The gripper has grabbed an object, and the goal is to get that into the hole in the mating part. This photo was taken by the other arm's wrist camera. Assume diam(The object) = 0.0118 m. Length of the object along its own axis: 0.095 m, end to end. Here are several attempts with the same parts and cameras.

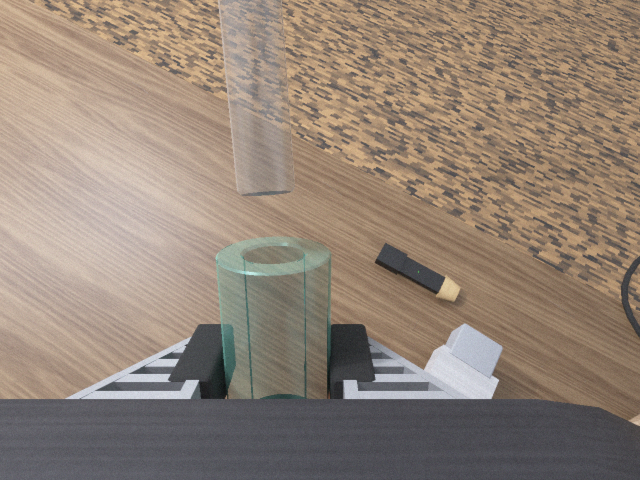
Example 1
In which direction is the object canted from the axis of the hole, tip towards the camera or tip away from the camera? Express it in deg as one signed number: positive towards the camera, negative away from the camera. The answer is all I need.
+6
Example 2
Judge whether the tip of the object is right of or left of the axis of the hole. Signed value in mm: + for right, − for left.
-1.1
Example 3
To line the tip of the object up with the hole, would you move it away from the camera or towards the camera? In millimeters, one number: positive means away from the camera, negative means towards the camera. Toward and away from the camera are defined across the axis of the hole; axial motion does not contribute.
-2.6
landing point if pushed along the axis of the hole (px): (268, 248)

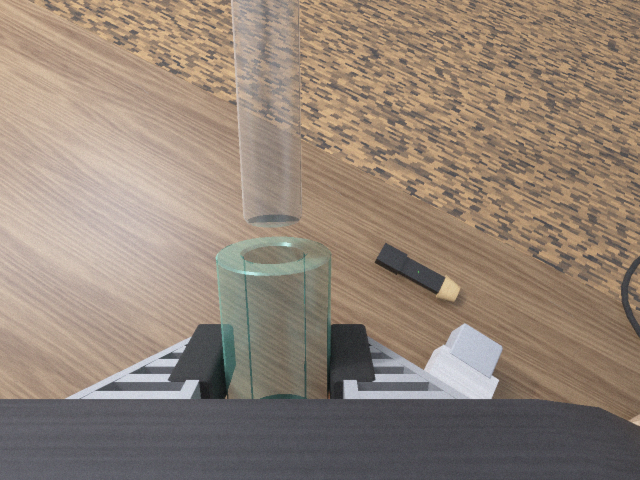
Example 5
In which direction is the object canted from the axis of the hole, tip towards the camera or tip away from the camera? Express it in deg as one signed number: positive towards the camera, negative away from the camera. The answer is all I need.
0
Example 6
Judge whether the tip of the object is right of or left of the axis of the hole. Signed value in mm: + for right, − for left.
0.0
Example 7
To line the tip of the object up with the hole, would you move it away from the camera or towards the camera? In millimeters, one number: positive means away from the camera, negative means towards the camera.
0.0
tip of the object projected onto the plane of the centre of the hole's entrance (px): (274, 252)

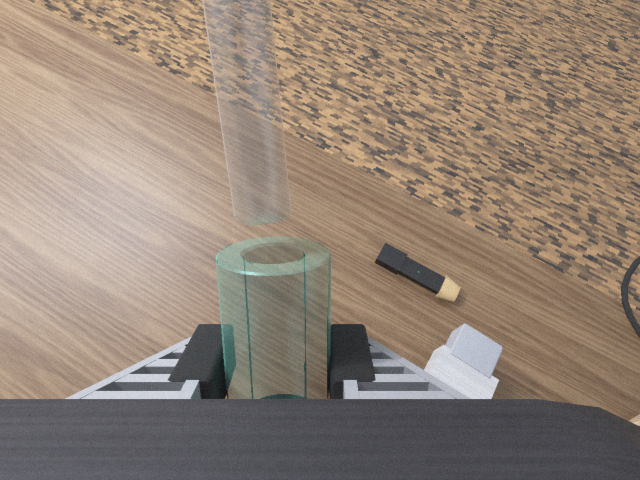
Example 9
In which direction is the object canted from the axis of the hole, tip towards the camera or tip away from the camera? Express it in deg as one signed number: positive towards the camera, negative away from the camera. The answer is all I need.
-2
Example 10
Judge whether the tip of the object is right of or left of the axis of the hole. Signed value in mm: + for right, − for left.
-1.9
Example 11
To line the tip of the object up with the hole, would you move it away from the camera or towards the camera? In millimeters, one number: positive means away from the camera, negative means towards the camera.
-2.6
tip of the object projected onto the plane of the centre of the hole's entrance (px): (264, 248)

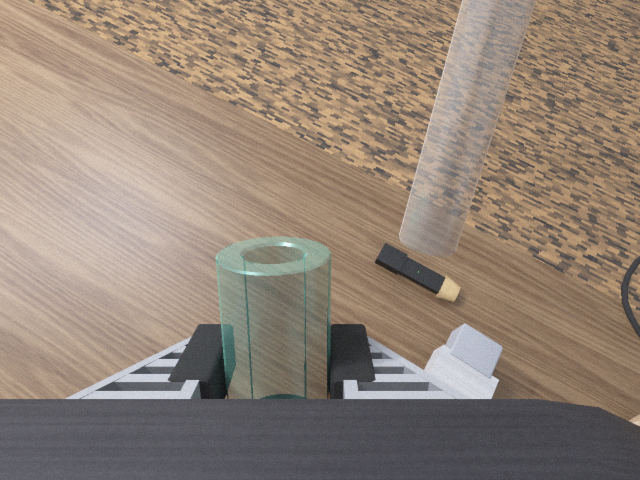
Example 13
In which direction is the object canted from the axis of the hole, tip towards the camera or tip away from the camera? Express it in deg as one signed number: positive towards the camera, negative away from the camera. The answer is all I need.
-1
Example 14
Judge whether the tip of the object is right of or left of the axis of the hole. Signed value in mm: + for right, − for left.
+31.2
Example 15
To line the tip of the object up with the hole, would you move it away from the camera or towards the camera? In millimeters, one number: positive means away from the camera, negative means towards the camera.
-2.5
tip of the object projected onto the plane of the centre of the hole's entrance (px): (425, 252)

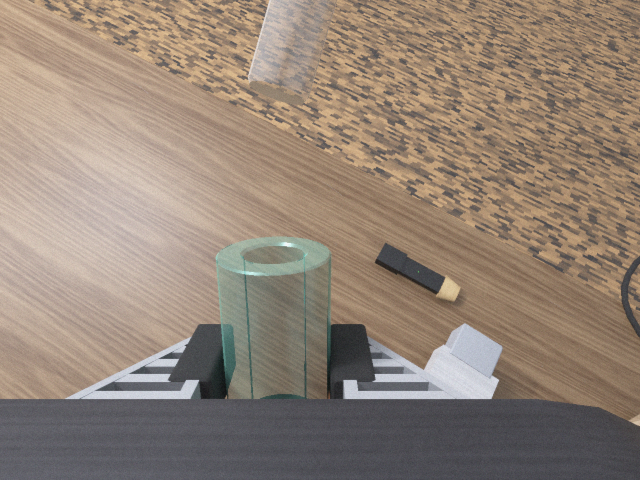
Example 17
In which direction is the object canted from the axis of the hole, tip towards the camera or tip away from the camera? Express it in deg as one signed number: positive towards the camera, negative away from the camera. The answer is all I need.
+12
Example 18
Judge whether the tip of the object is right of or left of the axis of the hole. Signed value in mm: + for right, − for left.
+1.6
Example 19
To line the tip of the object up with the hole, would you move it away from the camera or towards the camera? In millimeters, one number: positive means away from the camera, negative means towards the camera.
-0.8
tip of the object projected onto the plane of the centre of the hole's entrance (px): (281, 250)

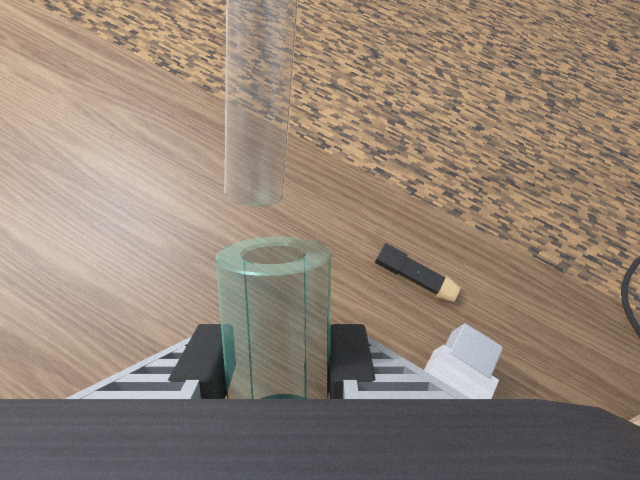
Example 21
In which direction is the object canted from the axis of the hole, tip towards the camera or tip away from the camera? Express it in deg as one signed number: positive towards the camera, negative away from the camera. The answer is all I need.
-9
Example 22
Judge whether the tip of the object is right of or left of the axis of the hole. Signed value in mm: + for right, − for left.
-3.6
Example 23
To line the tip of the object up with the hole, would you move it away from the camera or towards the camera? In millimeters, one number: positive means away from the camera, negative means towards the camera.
-2.2
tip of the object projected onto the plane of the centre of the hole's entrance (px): (256, 249)

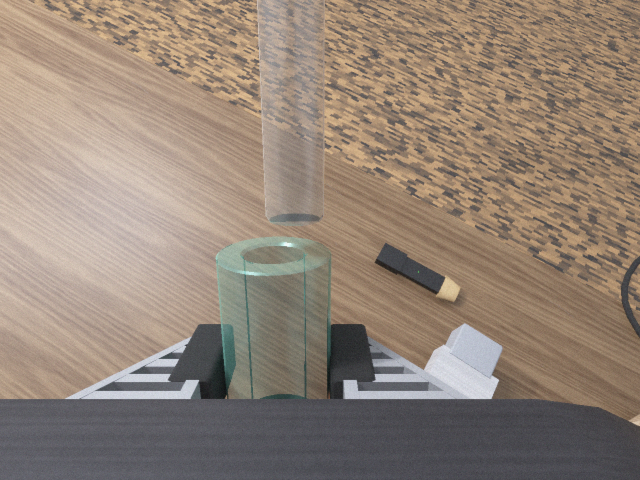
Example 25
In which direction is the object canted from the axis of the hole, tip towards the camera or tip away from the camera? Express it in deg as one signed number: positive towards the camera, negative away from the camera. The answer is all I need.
0
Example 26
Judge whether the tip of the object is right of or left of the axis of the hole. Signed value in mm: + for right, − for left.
+4.4
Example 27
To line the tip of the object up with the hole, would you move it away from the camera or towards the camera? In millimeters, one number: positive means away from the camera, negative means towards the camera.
+0.4
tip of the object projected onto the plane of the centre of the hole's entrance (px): (295, 252)

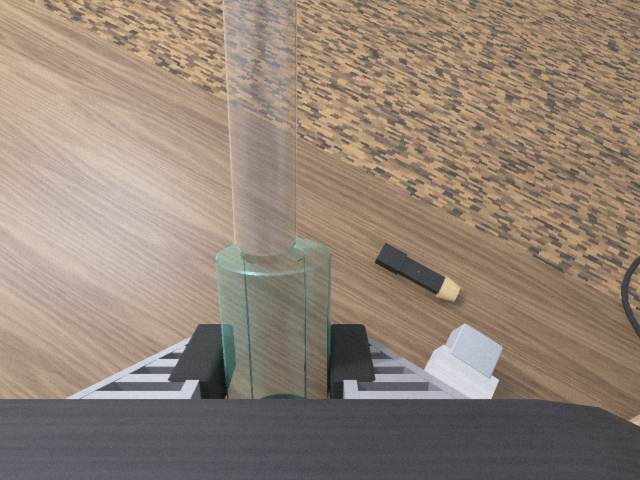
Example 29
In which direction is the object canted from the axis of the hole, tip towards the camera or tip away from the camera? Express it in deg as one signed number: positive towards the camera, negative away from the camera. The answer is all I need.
-2
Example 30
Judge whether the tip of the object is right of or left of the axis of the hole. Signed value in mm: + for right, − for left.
-1.6
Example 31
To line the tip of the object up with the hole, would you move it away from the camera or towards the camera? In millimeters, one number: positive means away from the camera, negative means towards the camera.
+5.3
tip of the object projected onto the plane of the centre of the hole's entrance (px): (266, 261)
